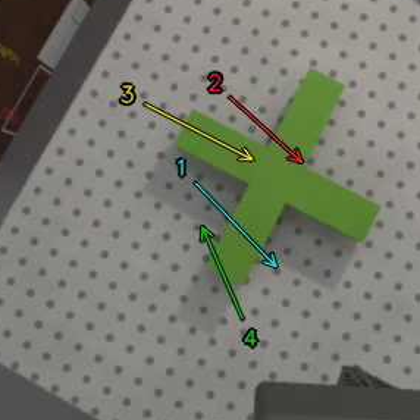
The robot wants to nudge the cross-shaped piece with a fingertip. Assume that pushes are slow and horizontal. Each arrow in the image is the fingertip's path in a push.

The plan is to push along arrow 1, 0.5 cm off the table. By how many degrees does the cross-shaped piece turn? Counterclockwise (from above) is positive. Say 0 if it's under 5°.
33
